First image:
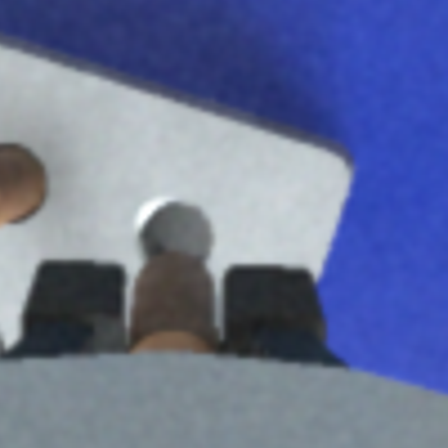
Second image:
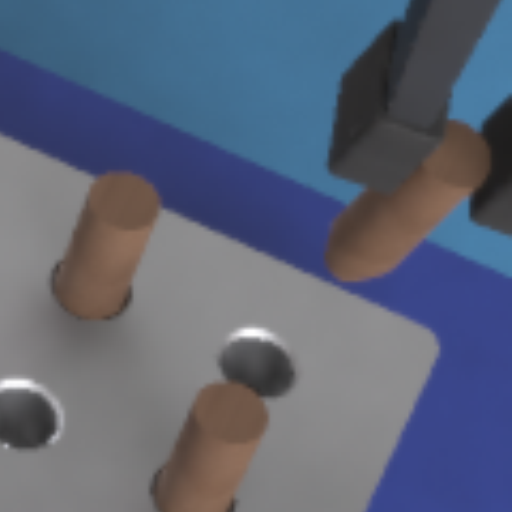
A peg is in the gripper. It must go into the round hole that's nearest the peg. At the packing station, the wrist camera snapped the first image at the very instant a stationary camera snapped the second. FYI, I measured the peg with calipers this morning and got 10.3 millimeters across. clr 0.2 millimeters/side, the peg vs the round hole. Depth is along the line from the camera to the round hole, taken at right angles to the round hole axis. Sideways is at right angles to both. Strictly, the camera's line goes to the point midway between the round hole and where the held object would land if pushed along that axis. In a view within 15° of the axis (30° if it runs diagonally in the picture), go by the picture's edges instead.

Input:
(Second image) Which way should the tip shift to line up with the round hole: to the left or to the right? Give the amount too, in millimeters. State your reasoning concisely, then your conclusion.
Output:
Tip at (345, 261), round hole at (258, 363)
Gap along the axis ≈ 27.9 mm
Pushed straight in, it lands at (293, 372)
Its miss has a component of 35.0 px to the right
Scale that way ≈ 7.16 px/mm
Offset = 35.0 / 7.16 = 4.9 mm
Final answer: 4.9 mm left

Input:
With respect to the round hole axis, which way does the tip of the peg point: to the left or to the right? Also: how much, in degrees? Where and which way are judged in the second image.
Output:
11° left

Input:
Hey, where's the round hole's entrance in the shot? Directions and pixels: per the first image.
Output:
(173, 238)

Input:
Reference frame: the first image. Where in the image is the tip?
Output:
(174, 275)

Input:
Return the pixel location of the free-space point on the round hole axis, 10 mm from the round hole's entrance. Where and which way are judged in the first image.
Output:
(161, 249)

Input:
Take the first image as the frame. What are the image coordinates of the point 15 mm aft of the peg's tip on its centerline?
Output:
(173, 315)

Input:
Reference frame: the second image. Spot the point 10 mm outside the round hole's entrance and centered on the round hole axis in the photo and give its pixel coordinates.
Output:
(276, 325)

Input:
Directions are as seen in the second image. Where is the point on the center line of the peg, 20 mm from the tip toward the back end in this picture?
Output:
(408, 198)

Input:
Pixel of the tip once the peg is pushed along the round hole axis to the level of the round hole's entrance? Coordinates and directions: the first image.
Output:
(207, 240)

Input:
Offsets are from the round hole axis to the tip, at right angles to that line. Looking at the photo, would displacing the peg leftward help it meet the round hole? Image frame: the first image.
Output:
Yes

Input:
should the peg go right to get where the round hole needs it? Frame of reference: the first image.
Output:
no

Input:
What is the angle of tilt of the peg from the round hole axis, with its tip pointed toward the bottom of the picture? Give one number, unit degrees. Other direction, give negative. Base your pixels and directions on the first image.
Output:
-7

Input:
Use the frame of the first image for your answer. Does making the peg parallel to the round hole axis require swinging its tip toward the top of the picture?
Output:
no
